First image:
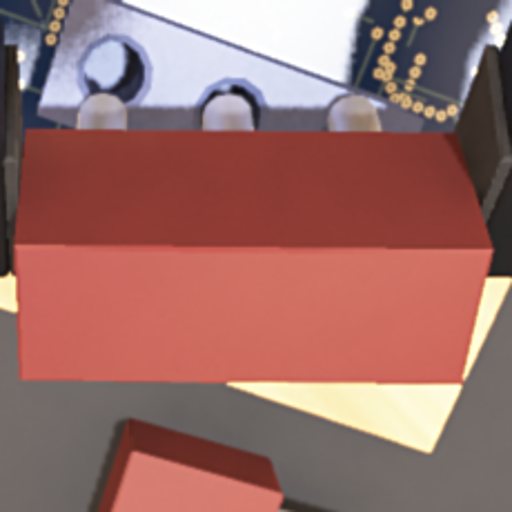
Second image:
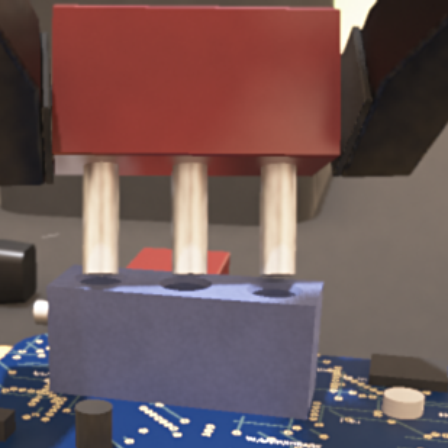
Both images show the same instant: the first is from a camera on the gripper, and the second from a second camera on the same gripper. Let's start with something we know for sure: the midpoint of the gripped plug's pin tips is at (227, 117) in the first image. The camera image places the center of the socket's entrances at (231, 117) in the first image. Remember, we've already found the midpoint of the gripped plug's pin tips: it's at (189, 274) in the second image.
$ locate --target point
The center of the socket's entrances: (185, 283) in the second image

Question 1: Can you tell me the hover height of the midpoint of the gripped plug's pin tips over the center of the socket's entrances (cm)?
0.13 cm

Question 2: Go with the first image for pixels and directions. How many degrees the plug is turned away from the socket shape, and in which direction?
19° counterclockwise

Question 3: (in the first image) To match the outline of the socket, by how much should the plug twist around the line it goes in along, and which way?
Clockwise, 19°.

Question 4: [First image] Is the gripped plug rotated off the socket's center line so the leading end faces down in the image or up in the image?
up

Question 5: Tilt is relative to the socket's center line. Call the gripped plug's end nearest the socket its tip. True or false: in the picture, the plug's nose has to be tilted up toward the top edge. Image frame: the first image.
False

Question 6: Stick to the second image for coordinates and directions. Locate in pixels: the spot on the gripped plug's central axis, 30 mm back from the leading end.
(190, 50)

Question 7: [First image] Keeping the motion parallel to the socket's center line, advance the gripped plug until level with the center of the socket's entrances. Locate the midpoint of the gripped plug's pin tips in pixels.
(225, 116)

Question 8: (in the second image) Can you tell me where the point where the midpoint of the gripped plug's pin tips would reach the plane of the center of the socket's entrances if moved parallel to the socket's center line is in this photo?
(188, 283)

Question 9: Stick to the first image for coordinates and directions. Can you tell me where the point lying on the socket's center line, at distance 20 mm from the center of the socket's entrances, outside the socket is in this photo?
(253, 145)

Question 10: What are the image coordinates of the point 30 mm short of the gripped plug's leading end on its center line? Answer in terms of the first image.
(243, 294)

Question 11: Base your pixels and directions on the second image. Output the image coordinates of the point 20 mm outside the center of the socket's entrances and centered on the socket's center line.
(189, 132)

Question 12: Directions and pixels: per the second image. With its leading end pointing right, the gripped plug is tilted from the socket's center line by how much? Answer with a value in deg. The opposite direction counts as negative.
1

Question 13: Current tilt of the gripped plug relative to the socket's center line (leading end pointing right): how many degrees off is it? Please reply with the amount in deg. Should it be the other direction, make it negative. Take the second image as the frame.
1
